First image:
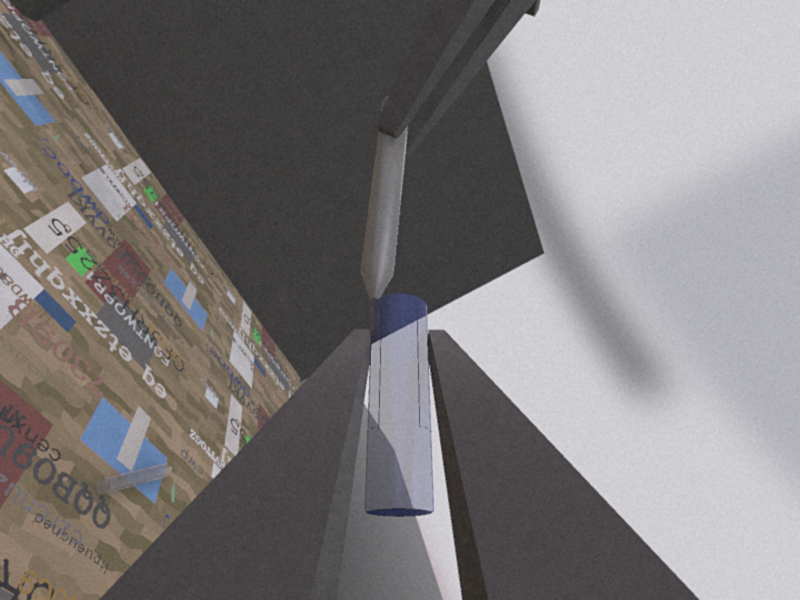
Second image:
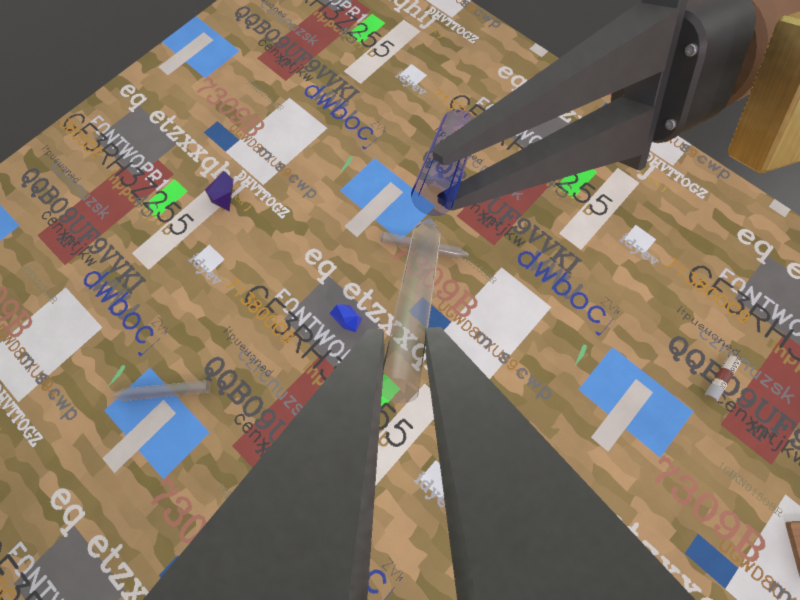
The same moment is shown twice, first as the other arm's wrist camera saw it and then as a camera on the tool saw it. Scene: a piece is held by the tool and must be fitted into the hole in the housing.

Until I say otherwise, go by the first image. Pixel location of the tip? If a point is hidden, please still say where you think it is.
(373, 299)
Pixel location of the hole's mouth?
(399, 308)
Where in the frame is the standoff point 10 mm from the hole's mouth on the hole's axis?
(399, 282)
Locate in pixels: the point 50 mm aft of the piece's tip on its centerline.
(388, 175)
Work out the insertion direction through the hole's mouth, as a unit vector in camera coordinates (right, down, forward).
[0.00, 0.85, -0.52]
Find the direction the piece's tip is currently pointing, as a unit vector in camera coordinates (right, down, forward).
[-0.08, 0.91, -0.40]
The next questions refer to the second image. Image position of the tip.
(429, 221)
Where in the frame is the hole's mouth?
(432, 198)
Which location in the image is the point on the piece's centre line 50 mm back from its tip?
(414, 304)
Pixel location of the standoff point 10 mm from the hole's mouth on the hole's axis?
(426, 213)
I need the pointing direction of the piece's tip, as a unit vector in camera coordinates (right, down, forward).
[0.15, -0.67, 0.73]
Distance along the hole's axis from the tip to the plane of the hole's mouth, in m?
0.0042 m
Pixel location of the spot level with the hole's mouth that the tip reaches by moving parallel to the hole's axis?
(431, 215)
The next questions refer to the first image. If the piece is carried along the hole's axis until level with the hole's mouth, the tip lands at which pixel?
(373, 310)
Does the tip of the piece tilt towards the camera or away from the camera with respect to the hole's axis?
Away
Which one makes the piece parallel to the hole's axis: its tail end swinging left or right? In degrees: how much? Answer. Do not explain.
Left, 4°
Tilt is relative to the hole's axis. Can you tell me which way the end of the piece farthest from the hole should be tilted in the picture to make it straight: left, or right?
Left
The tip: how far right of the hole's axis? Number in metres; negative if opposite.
-0.0082
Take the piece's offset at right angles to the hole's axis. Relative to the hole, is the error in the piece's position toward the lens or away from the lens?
Away from the lens
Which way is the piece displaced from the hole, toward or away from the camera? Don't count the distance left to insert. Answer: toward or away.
away
